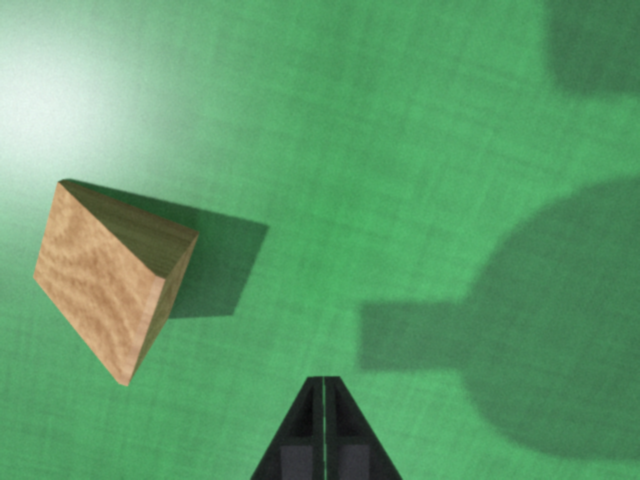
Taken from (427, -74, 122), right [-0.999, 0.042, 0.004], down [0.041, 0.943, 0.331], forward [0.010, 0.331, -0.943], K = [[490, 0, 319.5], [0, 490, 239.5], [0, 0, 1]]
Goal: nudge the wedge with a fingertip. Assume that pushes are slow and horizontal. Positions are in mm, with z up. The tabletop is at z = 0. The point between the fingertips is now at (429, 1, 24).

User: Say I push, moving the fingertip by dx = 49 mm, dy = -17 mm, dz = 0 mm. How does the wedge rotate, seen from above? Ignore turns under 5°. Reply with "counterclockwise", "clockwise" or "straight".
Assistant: clockwise

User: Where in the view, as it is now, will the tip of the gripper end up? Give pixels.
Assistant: (104, 344)

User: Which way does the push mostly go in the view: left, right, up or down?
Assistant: left

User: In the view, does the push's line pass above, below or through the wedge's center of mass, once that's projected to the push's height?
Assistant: Below it

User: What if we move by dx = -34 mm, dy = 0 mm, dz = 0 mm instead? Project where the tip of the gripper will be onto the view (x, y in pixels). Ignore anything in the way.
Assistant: (467, 395)
